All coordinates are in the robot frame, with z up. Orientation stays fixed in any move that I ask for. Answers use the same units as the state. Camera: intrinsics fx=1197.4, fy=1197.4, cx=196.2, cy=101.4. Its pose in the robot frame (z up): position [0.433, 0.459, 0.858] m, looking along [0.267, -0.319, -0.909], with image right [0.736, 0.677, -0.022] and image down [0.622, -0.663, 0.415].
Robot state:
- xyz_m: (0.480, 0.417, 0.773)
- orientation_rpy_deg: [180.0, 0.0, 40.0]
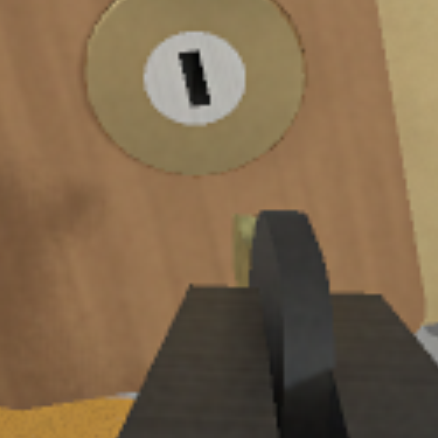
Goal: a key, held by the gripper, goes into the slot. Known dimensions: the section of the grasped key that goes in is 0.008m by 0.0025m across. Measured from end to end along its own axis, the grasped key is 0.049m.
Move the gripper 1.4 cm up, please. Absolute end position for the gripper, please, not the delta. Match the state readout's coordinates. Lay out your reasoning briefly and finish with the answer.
Now at (0.480, 0.417, 0.773)
Move by (0.000, 0.000, 0.014)
x: 0.480 + 0.000 = 0.480
y: 0.417 + 0.000 = 0.417
z: 0.773 + 0.014 = 0.787
So: (0.480, 0.417, 0.787)
